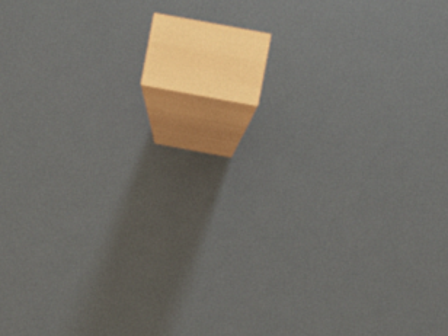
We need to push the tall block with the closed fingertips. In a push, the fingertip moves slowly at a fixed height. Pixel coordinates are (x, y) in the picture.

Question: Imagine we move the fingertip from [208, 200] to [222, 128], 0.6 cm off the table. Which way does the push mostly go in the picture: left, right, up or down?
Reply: up

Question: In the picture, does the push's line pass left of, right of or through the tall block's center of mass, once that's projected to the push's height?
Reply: Right of it

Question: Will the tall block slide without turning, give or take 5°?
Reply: No.
